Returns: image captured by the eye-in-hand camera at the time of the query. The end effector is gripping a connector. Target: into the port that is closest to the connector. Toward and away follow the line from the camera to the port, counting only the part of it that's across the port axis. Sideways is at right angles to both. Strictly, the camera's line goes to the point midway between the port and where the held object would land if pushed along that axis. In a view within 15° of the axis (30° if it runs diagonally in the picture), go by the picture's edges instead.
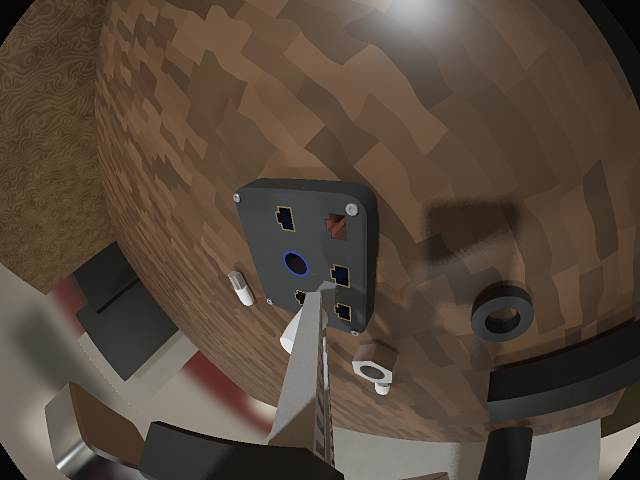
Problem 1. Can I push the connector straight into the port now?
Yes. It's lined up and straight, so guide it straight in.
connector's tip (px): (332, 290)
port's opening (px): (341, 276)
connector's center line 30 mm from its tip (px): (298, 338)
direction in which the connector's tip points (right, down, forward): [0.48, -0.51, 0.71]
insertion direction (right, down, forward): [0.49, -0.52, 0.70]
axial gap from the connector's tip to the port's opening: 11 mm
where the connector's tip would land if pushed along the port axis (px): (342, 276)
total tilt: 0 degrees
